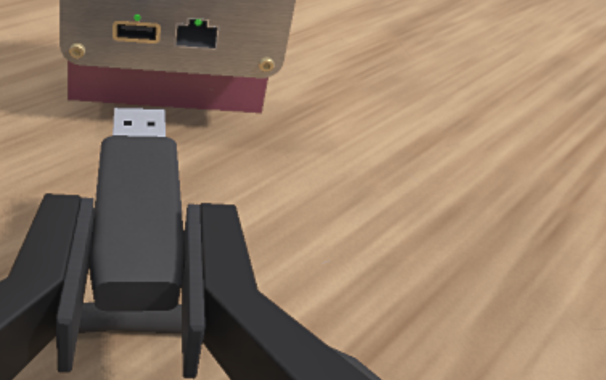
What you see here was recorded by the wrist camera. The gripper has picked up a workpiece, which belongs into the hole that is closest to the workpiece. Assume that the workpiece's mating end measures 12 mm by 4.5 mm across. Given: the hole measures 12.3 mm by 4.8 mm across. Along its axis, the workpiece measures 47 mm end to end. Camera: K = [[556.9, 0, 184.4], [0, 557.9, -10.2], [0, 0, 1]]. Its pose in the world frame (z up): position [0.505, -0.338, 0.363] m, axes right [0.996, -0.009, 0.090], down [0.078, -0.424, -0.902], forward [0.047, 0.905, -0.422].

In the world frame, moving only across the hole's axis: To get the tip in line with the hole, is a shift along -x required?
Yes

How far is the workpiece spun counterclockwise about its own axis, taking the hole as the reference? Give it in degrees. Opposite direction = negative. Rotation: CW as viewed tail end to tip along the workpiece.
0

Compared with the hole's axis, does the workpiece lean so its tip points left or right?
Left

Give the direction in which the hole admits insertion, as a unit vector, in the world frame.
[0.00, 1.00, 0.00]

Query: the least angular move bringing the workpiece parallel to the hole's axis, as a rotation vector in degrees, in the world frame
[0, 0, -3]

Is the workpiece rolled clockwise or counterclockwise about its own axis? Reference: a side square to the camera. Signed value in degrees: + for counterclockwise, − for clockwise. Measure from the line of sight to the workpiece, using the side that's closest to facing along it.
-3

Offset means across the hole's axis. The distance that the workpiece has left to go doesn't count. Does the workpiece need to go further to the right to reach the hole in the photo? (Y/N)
N

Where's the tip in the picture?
(139, 115)

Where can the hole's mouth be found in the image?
(136, 32)

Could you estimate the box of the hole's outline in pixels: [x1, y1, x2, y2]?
[116, 23, 157, 40]

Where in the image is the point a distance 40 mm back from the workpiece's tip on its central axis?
(137, 259)

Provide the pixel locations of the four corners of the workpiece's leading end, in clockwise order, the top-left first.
(114, 107), (164, 109), (163, 124), (113, 122)

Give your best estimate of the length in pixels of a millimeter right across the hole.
3.3

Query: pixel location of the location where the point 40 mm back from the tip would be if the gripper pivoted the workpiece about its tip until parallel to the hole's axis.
(124, 258)

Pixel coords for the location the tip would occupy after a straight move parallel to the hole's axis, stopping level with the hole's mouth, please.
(147, 32)
